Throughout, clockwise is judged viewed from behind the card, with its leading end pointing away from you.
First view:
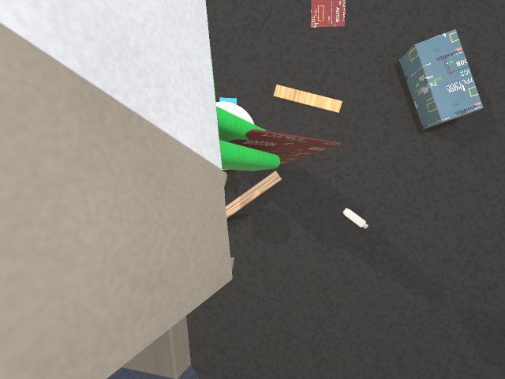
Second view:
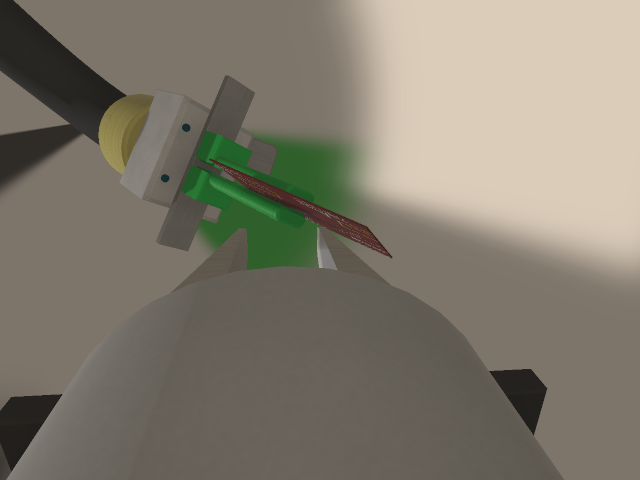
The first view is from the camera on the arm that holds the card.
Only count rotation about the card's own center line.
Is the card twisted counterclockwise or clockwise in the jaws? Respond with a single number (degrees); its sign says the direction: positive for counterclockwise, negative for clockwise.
8
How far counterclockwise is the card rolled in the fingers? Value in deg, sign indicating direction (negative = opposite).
8
